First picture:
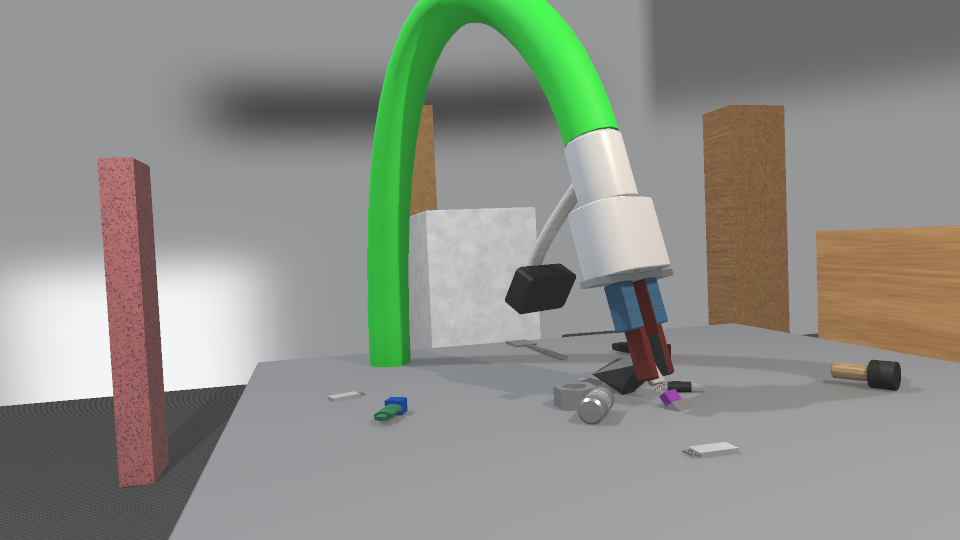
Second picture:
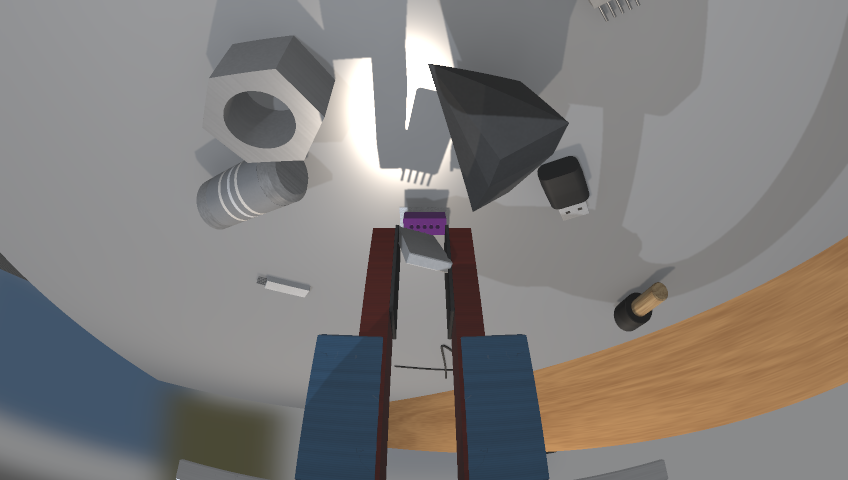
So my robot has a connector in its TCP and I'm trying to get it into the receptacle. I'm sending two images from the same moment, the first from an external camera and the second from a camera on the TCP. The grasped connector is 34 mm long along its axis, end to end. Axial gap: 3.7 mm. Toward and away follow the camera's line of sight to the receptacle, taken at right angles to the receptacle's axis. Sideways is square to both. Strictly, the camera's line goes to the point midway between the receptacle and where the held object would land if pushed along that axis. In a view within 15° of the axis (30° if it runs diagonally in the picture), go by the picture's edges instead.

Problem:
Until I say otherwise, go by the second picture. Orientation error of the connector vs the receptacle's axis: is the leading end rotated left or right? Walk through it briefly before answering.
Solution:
Leading end at (412, 230)
30 mm back along its center line: (427, 259)
If it were straight, that would be at (409, 260)
The difference has a component of 18.0 px right
At about 3.29 px/mm, that's 18.0 / 3.29 = 5.5 mm
Its tail end leans asin(5.5 / 30) = 11° that way, so its leading end points left
Answer: Left
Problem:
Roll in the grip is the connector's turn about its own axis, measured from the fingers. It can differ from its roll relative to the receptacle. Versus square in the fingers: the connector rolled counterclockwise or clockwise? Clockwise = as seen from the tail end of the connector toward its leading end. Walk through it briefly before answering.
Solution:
Across its leading end, its midline runs from (398, 226) to (425, 233)
Square in the fingers, that would run from (397, 231) to (426, 229)
So it's rolled about 18° clockwise
Answer: Clockwise
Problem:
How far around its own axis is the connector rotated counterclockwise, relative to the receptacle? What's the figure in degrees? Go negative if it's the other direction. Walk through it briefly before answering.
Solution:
Across its leading end, its midline runs from (398, 226) to (425, 233)
Matched to the receptacle, that would run from (397, 231) to (426, 229)
So it's rolled about 18° clockwise
Answer: -18
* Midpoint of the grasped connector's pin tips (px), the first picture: (661, 389)
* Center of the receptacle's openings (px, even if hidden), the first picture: (666, 392)
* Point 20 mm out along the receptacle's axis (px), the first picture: (652, 372)
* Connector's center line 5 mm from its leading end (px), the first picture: (658, 384)
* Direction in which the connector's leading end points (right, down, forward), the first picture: [0.34, 0.75, -0.56]
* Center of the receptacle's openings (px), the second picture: (424, 226)
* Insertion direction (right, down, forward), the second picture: [0.00, -0.32, 0.95]
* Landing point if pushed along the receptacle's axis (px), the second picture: (412, 227)
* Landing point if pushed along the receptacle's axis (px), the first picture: (664, 393)
